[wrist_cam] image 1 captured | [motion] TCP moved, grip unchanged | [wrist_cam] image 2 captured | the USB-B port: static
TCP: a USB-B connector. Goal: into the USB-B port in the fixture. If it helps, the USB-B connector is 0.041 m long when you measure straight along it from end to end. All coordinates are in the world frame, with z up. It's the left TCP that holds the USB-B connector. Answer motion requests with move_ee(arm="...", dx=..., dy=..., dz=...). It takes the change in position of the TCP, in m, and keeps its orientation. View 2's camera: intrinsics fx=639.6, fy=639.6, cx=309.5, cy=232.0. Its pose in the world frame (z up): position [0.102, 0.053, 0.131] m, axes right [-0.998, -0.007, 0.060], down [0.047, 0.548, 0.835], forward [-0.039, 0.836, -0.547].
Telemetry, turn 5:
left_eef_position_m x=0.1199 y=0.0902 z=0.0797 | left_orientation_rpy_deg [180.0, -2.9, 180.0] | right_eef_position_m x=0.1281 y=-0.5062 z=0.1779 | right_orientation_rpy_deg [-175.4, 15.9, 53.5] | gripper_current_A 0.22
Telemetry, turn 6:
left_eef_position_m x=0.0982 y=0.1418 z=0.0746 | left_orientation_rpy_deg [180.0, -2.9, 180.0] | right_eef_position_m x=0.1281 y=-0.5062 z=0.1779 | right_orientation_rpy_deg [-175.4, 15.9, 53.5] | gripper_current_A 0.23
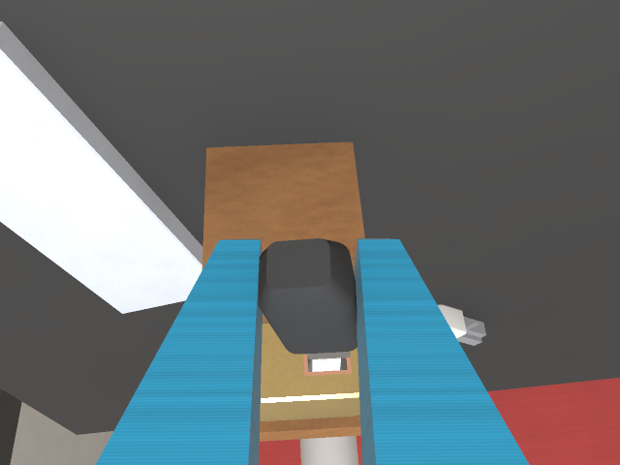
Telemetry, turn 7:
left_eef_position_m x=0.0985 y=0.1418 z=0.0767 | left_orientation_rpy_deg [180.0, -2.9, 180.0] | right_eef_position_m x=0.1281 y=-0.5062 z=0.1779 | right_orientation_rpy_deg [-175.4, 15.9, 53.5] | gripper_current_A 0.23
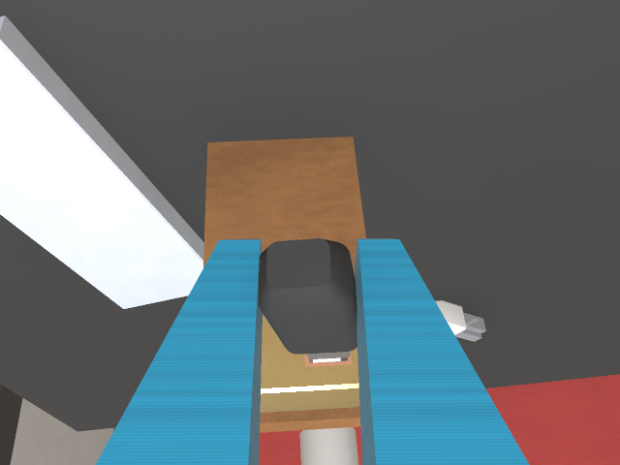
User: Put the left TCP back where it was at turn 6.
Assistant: move_ee(arm="left", dx=-0.0003, dy=0.0000, dz=-0.0021)
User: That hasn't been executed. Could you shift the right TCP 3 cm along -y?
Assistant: move_ee(arm="right", dx=0.0000, dy=-0.0300, dz=0.0000)
